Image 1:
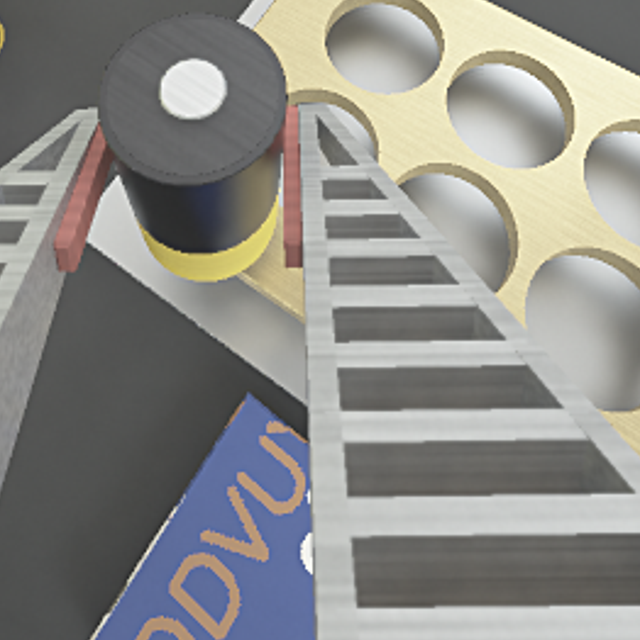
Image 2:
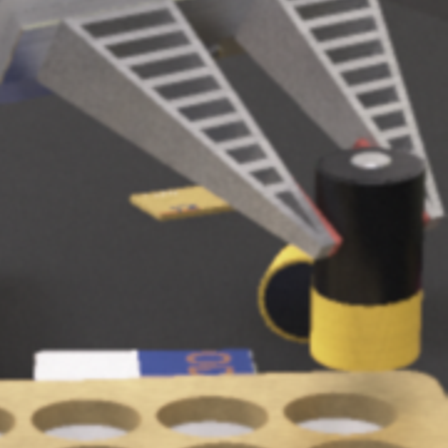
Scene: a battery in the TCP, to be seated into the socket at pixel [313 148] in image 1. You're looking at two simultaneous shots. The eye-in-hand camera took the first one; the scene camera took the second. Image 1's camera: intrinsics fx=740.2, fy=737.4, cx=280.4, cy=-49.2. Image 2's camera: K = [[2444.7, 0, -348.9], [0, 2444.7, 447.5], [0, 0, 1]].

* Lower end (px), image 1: (208, 209)
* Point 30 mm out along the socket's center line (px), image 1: (316, 89)
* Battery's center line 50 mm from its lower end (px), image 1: (193, 91)
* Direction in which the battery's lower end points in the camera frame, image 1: [-0.03, 0.60, 0.80]
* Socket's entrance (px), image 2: (340, 412)
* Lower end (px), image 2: (364, 352)
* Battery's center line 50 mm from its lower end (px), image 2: (370, 163)
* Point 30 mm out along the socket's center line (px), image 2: (345, 296)
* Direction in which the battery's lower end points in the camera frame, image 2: [0.10, 0.90, 0.43]
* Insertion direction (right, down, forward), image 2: [0.07, 0.92, 0.38]
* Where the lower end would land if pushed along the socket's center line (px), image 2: (363, 378)
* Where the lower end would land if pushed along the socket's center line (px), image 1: (212, 219)
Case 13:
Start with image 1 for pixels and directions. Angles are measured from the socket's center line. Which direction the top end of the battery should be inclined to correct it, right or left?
It should be inclined to the left.
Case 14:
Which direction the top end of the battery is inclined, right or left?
It is inclined to the right.
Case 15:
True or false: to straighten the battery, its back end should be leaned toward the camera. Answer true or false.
true
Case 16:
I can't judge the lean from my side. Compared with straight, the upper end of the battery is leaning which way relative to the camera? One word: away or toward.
away
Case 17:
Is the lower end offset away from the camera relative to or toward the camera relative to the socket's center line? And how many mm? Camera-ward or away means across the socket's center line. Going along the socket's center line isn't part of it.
Toward, 11.3 mm
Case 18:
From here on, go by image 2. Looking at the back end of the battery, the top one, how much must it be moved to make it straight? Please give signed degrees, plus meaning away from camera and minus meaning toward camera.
+4°
